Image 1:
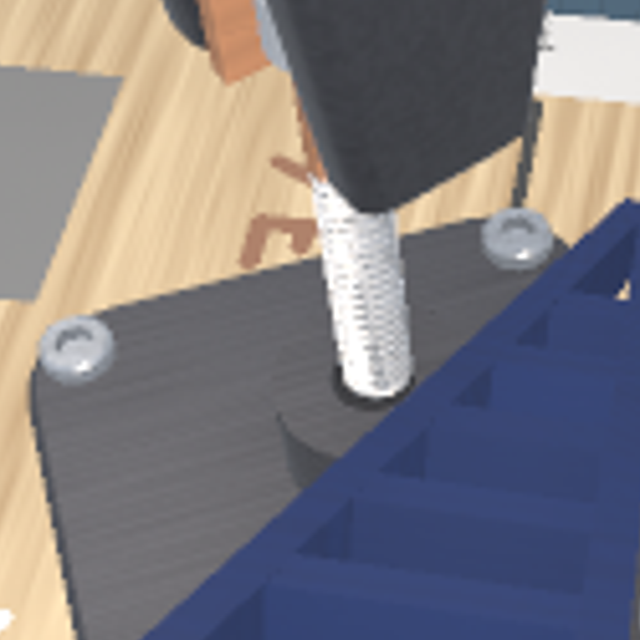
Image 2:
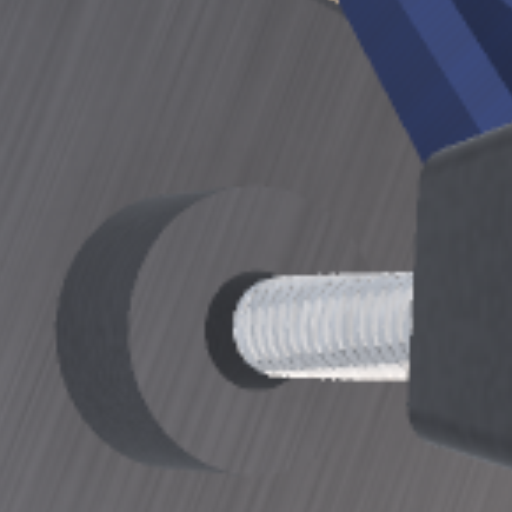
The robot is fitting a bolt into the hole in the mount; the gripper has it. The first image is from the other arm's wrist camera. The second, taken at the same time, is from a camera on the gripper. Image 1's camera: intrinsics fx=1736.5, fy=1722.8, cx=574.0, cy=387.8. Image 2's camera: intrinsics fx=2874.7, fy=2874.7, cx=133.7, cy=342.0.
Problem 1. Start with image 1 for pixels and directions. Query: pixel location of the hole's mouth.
(372, 377)
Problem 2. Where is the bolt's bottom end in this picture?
(377, 371)
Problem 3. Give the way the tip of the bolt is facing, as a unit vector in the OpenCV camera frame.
[-0.01, 0.58, 0.82]
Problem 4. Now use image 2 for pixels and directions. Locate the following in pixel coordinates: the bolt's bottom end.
(274, 326)
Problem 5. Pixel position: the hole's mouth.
(257, 330)
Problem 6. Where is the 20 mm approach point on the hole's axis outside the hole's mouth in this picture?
(440, 327)
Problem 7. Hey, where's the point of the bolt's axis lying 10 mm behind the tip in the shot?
(362, 326)
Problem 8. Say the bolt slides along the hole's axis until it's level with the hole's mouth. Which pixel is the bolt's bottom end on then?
(265, 326)
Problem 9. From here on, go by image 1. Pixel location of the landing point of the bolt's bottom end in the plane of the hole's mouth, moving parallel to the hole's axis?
(378, 379)
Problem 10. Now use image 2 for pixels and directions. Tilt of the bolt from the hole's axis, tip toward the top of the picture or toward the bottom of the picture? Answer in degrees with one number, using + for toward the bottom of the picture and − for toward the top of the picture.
0
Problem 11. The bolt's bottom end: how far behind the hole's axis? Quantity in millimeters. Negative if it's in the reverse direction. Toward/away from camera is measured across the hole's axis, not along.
+1
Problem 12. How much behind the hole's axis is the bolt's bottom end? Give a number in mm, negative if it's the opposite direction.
+1
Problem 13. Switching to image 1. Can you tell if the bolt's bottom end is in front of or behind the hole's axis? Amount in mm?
0 mm
